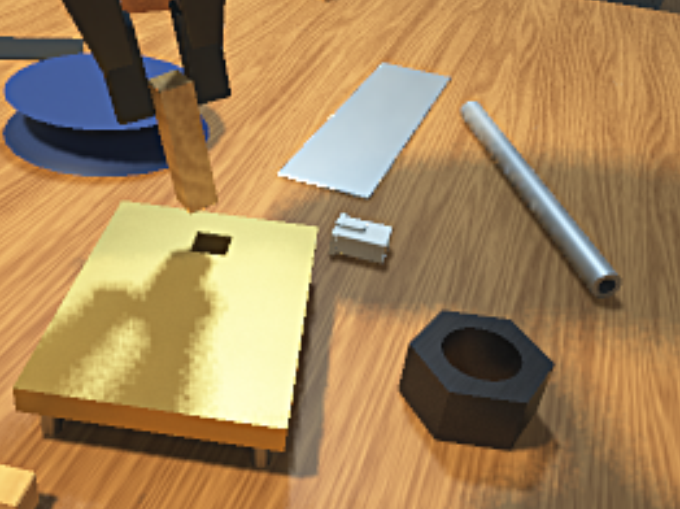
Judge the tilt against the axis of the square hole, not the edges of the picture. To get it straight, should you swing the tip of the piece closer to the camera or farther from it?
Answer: closer
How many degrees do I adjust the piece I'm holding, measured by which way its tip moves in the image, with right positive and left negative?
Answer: -12°
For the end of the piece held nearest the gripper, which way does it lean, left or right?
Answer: left
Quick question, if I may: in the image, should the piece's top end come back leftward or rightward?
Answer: It should come back 12° rightward.
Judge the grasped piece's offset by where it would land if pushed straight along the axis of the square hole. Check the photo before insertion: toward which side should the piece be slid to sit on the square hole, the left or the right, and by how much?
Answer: The right, 4.3 mm
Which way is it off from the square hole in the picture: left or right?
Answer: Left
